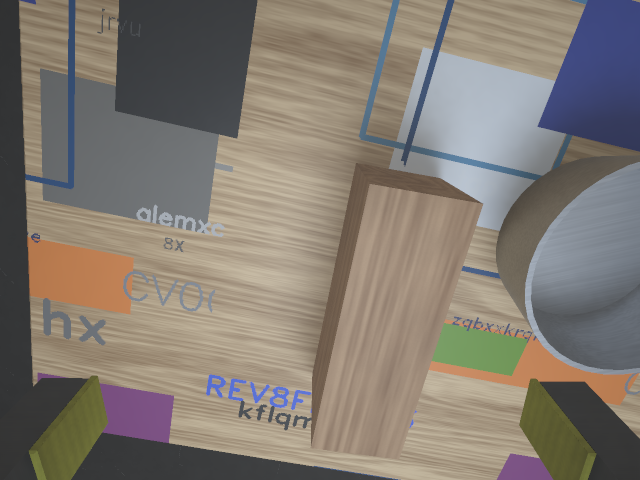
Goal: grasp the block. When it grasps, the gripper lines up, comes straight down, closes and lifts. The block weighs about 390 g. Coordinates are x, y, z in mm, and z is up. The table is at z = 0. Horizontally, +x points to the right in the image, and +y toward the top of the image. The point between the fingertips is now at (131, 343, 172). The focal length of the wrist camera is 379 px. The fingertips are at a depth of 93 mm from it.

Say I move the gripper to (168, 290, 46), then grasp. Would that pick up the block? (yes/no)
yes
